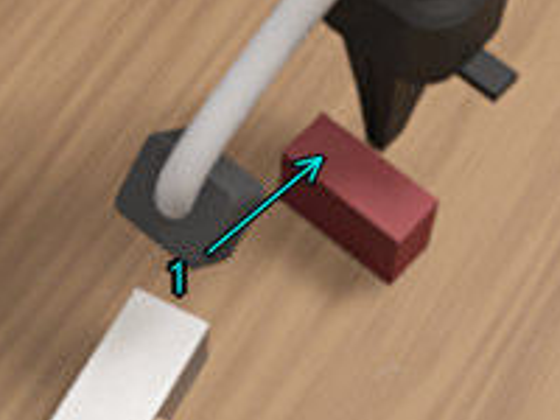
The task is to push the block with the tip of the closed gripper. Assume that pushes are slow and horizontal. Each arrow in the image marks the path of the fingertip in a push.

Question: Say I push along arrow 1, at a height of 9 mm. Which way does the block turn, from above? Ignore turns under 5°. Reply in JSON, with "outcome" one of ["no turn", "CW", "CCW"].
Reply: {"outcome": "CW"}
